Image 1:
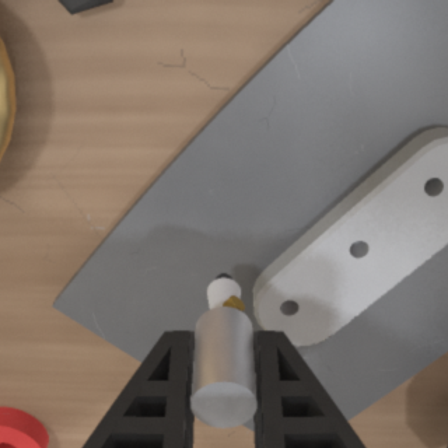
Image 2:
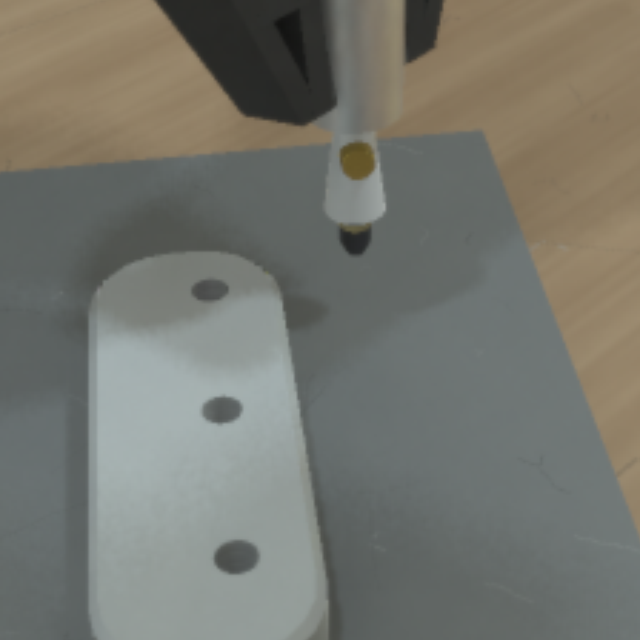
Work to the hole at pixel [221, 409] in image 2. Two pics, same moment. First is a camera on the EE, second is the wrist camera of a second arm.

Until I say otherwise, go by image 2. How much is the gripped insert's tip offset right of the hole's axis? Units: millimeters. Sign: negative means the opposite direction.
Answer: 17.2

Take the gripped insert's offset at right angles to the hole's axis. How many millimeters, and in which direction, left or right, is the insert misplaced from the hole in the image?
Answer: 17.2 mm, right

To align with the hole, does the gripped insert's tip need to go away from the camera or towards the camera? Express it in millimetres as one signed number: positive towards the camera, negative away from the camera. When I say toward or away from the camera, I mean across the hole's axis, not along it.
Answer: 27.8

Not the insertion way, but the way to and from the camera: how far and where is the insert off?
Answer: 27.8 mm too far from the camera
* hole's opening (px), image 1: (359, 249)
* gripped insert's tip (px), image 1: (223, 276)
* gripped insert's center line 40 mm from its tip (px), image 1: (223, 395)
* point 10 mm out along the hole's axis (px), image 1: (367, 272)
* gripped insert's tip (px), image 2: (355, 250)
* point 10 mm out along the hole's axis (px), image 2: (215, 341)
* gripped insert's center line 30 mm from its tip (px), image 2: (352, 34)
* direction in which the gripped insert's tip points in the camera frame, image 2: [0.03, 0.74, 0.68]
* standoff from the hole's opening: 1.7 mm
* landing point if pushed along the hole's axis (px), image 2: (355, 261)
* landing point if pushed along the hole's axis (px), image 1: (223, 273)
